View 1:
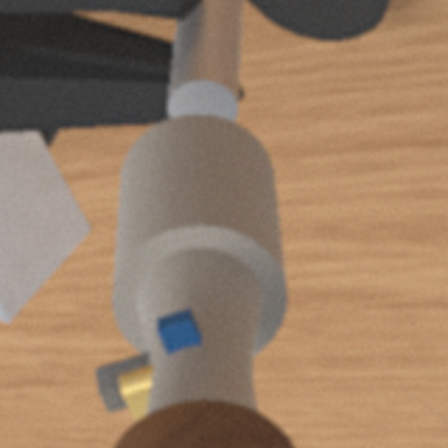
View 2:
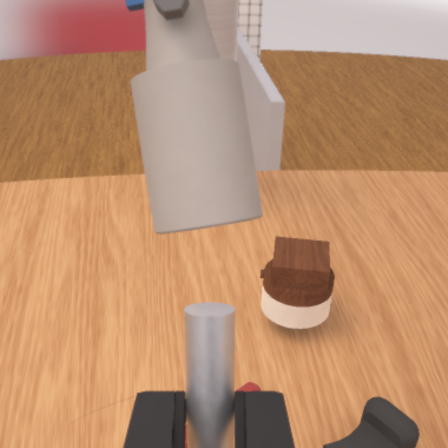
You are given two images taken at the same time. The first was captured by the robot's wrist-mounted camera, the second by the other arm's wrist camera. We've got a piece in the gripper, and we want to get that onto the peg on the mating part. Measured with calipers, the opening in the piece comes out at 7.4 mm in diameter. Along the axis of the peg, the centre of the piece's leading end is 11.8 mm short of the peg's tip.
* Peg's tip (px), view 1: [202, 108]
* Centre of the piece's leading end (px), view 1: [197, 181]
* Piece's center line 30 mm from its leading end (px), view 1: [201, 363]
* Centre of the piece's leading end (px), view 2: [209, 225]
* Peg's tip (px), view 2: [209, 309]
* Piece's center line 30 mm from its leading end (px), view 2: [175, 11]
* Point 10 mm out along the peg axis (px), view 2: [209, 238]
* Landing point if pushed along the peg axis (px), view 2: [209, 309]
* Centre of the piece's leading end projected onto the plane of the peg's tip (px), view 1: [202, 108]
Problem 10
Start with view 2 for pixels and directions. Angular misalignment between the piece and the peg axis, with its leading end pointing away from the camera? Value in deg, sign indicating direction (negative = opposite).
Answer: -7
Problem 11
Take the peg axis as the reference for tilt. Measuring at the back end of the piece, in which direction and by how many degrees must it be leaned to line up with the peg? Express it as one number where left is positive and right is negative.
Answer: -9°
